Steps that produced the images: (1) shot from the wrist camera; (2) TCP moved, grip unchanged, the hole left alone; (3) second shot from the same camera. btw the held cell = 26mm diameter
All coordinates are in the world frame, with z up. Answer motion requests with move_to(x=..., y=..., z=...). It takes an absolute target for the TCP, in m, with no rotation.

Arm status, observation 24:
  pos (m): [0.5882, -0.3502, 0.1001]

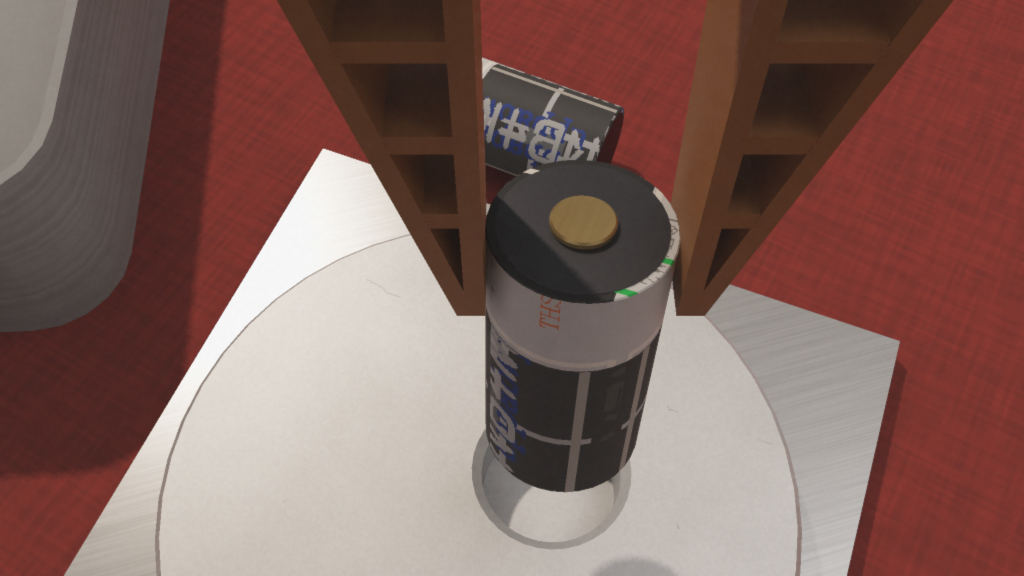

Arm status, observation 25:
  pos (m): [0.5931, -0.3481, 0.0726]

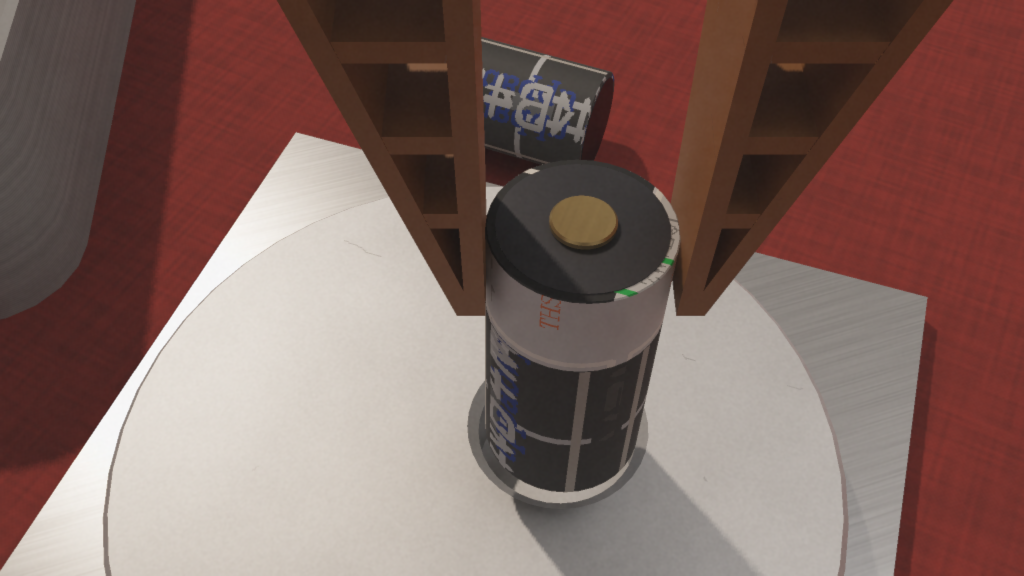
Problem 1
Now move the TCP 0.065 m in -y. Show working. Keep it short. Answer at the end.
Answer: Now at [0.5931, -0.3481, 0.0726]
Move by [0.0000, -0.0650, 0.0000]
x: 0.5931 + 0.0000 = 0.5931
y: -0.3481 - 0.0650 = -0.4131
z: 0.0726 + 0.0000 = 0.0726
=> move_to(x=0.5931, y=-0.4131, z=0.0726)
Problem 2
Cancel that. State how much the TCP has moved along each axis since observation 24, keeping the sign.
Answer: [0.0049, 0.0021, -0.0275]
